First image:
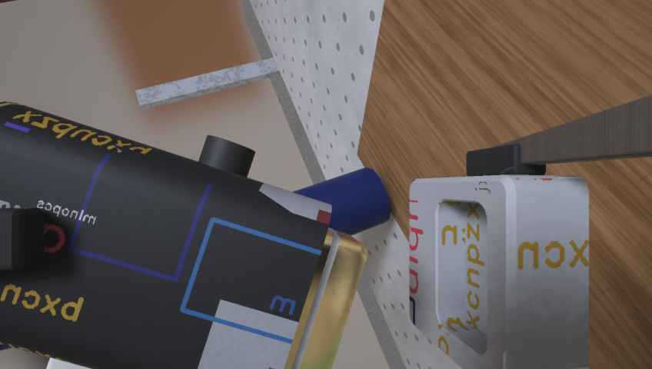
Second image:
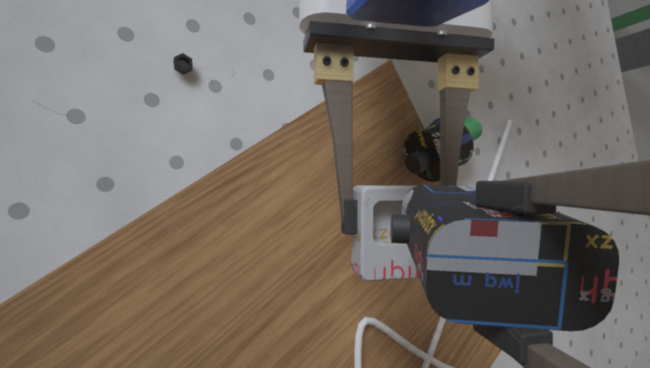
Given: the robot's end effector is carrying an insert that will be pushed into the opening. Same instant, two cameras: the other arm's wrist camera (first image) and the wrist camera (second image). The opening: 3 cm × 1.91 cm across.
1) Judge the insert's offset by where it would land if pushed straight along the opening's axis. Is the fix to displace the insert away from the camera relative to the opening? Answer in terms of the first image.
Yes

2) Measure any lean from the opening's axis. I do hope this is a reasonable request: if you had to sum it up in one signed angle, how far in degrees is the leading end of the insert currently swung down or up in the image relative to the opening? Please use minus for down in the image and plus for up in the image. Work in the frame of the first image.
-19°

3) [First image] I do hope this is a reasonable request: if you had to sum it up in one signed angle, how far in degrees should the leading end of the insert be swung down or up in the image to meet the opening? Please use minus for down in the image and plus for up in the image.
+19°

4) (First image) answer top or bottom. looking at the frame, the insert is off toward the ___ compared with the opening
bottom
